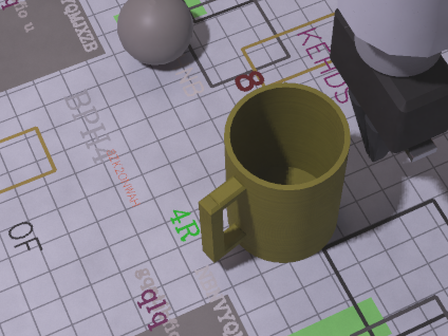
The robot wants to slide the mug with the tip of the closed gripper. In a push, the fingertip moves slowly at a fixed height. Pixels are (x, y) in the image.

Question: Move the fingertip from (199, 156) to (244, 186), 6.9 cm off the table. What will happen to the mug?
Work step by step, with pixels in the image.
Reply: In the image, it goes mostly right.
The center of mass is at (277, 186). Projected to the push's height, it's at (278, 168).
The push's line passes below the center of mass.
Pushing right, below the center of mass, turns it counterclockwise.
Answer: It slides, and turns counterclockwise by about 30° (seen from above).
